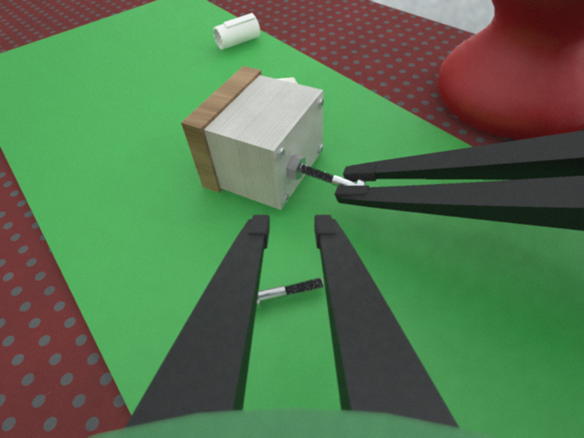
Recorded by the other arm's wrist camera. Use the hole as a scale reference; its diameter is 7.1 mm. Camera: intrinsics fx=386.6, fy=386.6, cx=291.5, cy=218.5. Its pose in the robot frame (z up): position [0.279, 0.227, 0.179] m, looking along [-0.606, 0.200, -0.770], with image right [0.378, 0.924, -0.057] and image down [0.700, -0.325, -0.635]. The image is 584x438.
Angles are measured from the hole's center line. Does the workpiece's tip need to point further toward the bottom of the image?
Yes
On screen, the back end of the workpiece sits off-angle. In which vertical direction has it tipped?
Down
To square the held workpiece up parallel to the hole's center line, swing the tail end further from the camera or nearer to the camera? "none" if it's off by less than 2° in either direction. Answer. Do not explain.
nearer
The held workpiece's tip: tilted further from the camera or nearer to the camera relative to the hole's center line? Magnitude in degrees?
nearer, 13°
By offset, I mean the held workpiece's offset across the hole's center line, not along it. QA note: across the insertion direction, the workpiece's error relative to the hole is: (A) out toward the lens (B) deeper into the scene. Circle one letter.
A
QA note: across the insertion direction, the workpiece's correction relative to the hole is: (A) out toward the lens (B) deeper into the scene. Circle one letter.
B
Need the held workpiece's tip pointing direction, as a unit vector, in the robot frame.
[-0.67, -0.72, 0.19]
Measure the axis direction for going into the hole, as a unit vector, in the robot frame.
[-0.76, -0.65, 0.00]
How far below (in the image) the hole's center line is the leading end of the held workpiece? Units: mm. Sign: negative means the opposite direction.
-0.4
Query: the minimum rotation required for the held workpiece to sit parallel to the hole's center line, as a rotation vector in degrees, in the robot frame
[7, -9, -7]
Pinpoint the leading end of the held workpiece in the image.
[300, 167]
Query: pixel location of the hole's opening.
[300, 168]
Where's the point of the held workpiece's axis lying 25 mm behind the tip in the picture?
[341, 182]
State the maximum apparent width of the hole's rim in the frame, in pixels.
12 px
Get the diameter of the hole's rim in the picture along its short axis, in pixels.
4 px
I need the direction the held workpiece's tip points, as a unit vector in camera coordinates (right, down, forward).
[-0.93, -0.36, 0.11]
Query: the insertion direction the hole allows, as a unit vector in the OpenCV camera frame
[-0.88, -0.33, 0.33]
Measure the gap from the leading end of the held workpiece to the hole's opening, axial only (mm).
0.8 mm
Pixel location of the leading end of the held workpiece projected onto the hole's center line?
[302, 169]
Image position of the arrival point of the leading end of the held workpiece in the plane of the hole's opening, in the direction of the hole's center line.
[299, 167]
